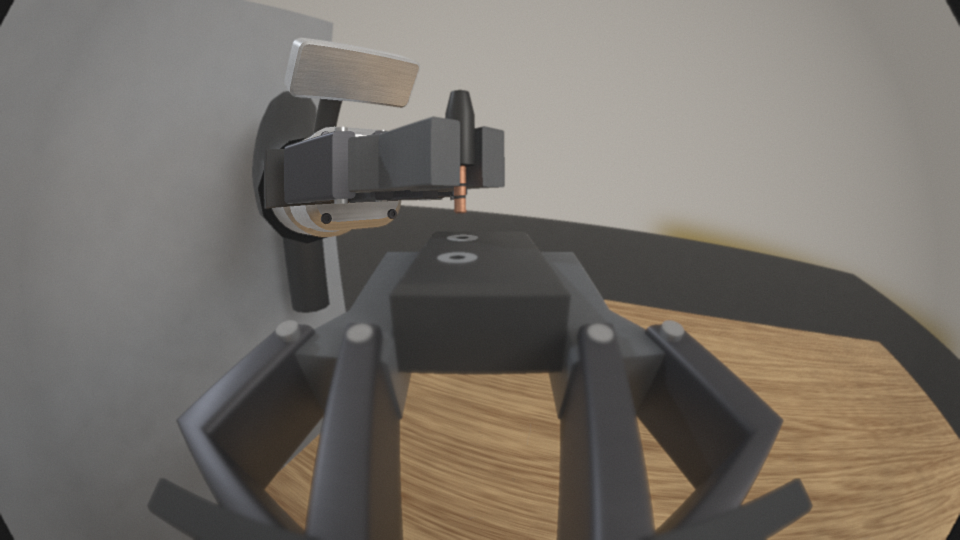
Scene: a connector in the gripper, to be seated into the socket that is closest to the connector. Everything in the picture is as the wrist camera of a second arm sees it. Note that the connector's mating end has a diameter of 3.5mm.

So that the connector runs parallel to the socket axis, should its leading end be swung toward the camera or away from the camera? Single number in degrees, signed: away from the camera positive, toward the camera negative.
+5.5

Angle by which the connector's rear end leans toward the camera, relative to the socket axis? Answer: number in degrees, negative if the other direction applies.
-5.5

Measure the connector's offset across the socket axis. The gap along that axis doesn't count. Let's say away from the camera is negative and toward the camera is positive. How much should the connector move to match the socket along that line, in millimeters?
+3.0 mm

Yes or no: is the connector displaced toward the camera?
No
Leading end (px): (460, 213)
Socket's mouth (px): (462, 237)
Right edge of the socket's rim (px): (468, 237)
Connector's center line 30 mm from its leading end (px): (459, 112)
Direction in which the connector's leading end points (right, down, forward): [0.01, 0.98, 0.20]
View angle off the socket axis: 78.5 deg
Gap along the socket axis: 6.7 mm
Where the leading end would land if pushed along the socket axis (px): (460, 235)
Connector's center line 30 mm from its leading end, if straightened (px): (459, 110)
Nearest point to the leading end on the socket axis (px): (462, 214)
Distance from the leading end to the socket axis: 3.1 mm
